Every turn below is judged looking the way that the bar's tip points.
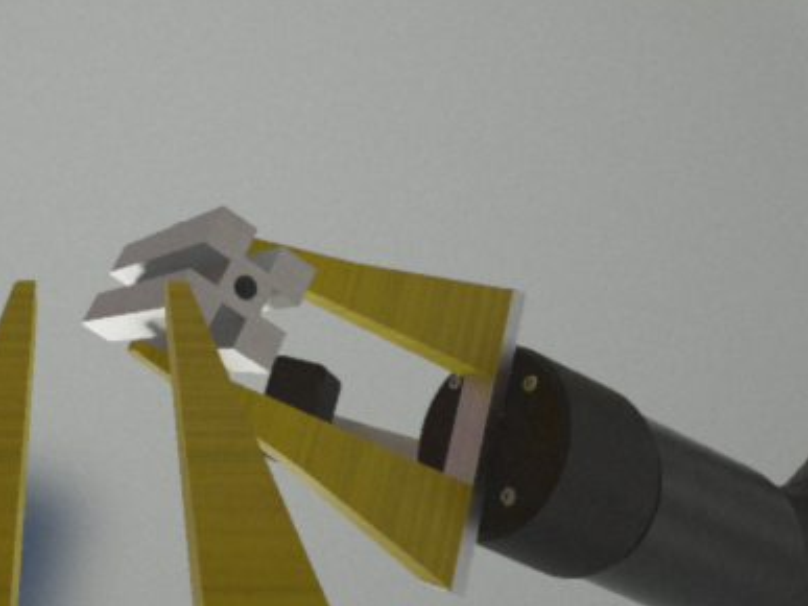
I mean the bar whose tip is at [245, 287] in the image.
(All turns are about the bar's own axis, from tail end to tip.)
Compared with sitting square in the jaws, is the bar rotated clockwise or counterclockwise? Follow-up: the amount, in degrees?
counterclockwise, 9°
